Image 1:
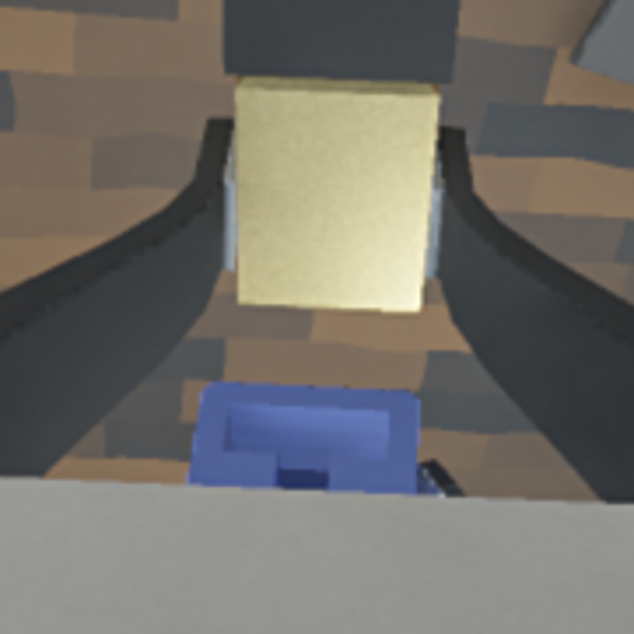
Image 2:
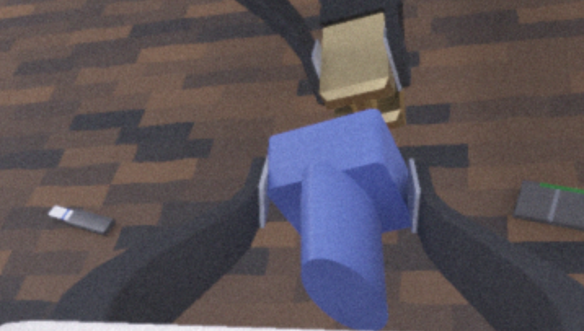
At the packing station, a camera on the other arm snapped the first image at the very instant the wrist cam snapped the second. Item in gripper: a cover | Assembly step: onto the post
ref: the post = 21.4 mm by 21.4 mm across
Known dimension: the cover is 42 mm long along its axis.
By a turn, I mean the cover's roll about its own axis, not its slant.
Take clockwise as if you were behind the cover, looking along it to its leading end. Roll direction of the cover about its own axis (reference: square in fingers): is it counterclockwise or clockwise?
Counterclockwise
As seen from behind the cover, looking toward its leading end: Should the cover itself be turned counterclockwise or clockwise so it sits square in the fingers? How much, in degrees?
Clockwise, 21°
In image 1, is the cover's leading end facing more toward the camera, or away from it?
Toward
